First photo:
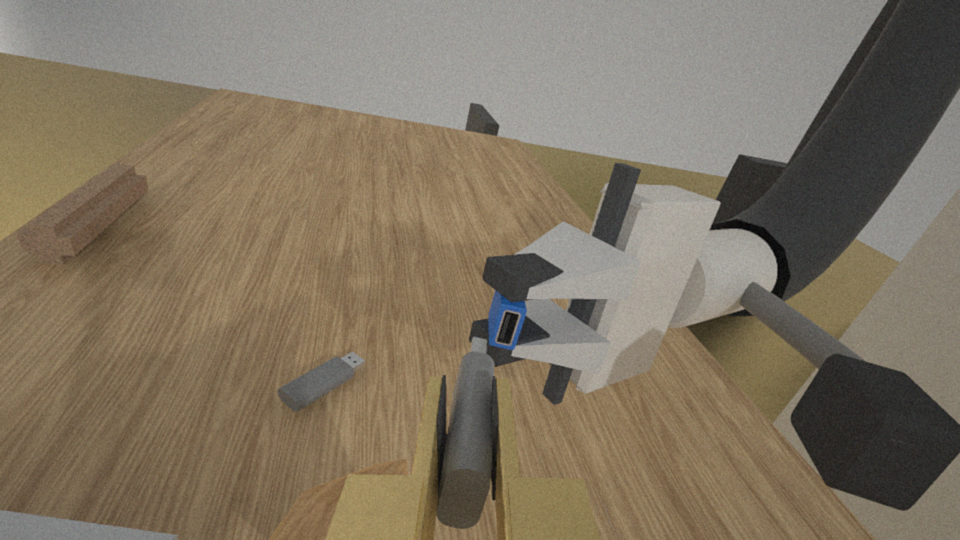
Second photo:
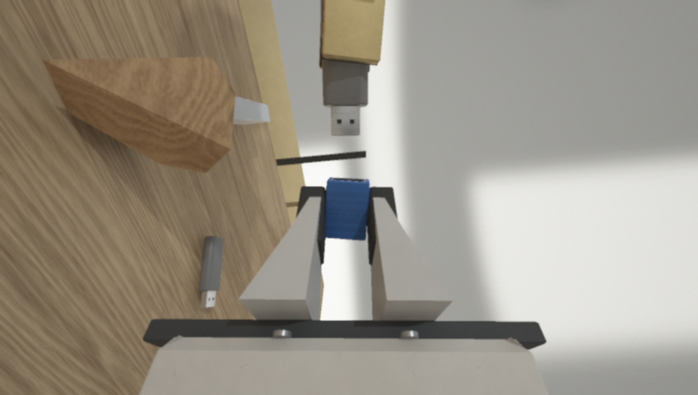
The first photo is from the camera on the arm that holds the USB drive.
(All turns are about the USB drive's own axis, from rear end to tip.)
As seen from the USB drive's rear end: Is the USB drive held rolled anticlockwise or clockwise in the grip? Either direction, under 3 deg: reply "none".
Clockwise
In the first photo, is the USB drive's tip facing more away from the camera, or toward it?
Away
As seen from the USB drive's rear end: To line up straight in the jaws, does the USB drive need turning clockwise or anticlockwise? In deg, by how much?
12 deg anticlockwise
